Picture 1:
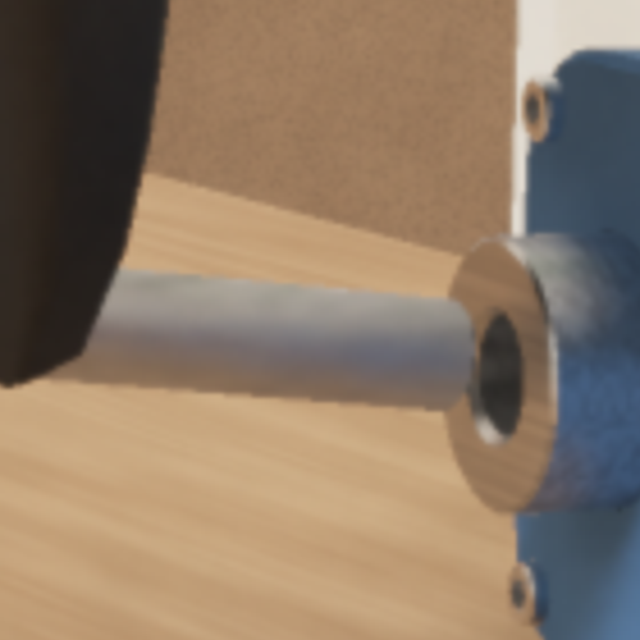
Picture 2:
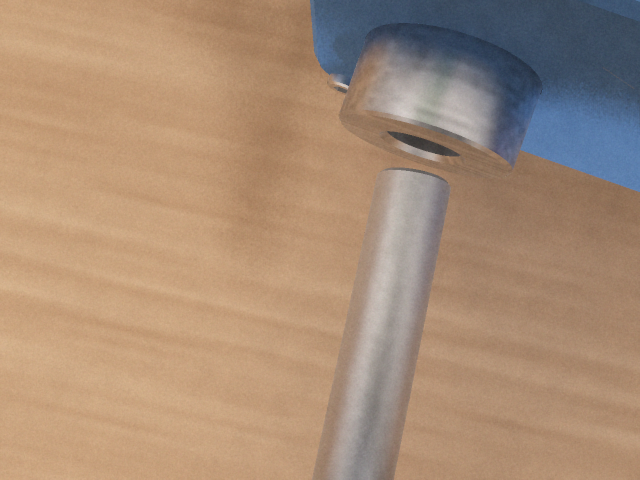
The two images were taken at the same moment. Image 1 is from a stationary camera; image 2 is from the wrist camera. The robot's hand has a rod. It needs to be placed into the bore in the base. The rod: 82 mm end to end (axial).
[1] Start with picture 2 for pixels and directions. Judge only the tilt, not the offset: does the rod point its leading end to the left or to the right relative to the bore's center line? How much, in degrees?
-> left, 8°

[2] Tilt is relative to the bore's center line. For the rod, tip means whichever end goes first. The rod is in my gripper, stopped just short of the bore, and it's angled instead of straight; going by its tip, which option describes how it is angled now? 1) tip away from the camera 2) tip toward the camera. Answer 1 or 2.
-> 1

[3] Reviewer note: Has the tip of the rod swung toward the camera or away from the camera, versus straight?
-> The tip has swung 7° away from the camera.

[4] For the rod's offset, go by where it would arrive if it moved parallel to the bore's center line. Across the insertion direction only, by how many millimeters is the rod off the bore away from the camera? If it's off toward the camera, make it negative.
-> -1.8 mm
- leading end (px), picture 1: (449, 355)
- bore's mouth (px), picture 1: (494, 375)
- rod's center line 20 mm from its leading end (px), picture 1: (228, 336)
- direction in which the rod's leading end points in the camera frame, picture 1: [0.84, 0.05, 0.55]
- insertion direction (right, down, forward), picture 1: [0.91, -0.06, 0.42]
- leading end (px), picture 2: (414, 178)
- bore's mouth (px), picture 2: (421, 148)
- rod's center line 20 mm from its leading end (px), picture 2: (380, 343)
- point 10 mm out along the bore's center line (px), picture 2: (394, 225)
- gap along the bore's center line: 4.0 mm
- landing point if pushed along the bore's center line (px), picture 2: (425, 146)
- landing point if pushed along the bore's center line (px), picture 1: (496, 353)

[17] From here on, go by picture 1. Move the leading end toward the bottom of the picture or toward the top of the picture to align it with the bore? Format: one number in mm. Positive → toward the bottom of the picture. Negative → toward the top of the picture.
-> 1.8

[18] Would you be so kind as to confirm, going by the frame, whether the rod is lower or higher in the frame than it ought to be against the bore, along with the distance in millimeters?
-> Higher, 1.8 mm
